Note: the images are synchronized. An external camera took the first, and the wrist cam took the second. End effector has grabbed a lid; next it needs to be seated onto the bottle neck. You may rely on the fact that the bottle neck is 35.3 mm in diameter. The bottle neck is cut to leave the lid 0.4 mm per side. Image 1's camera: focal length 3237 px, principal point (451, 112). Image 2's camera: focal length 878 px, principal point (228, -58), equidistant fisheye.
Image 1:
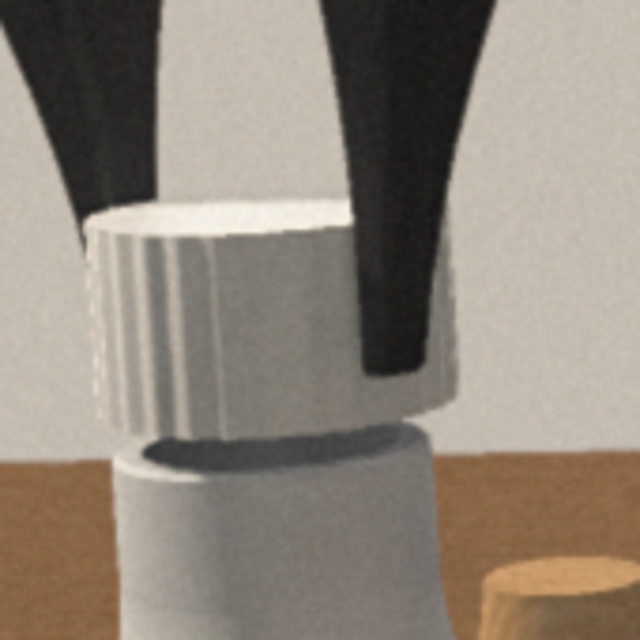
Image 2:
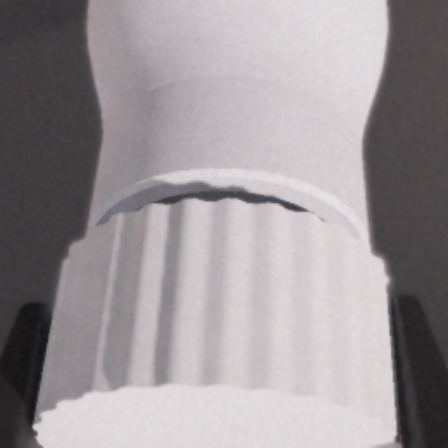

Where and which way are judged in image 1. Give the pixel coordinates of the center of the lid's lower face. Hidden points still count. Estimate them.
(279, 403)
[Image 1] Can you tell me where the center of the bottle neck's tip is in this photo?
(271, 442)
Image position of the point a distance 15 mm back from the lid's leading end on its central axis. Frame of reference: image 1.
(270, 268)
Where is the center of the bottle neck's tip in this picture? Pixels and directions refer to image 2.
(227, 259)
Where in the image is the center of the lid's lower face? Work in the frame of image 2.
(224, 293)
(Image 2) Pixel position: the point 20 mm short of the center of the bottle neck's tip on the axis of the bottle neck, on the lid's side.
(220, 405)
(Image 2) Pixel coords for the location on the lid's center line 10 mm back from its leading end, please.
(220, 365)
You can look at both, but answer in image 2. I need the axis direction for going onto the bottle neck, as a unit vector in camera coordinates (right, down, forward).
[0.04, -0.60, 0.80]
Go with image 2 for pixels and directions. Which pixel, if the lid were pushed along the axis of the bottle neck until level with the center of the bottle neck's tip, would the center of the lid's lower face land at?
(225, 264)
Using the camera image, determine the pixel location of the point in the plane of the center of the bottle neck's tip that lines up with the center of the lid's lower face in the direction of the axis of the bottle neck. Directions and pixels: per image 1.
(282, 440)
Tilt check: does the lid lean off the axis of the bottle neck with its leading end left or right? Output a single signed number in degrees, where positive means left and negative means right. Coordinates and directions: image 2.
0
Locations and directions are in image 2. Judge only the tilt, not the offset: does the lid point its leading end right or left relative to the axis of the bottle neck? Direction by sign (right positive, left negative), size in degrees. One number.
0
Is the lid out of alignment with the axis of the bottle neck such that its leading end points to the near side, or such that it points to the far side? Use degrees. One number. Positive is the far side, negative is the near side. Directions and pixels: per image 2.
0
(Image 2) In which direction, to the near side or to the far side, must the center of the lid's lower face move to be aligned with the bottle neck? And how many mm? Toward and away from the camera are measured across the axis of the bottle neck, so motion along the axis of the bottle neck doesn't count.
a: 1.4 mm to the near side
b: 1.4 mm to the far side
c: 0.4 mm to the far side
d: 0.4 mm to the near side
a
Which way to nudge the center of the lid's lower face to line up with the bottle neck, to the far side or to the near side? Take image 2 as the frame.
near side
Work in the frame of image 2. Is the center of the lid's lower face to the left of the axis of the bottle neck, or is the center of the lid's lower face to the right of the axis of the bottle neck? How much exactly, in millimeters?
0.1 mm left
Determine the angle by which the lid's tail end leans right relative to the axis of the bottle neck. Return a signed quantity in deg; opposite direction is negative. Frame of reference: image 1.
0
